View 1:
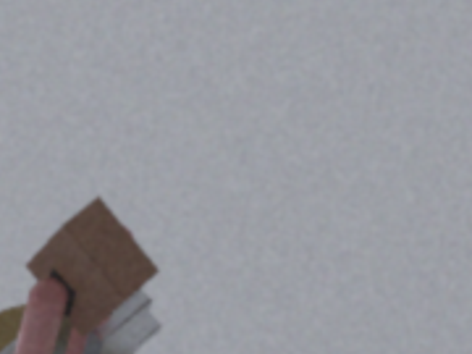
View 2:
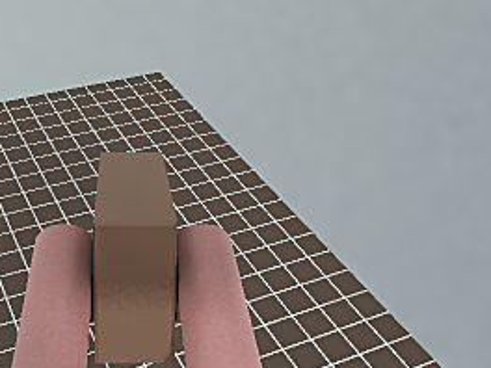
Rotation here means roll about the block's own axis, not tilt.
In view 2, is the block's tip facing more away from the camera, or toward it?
away
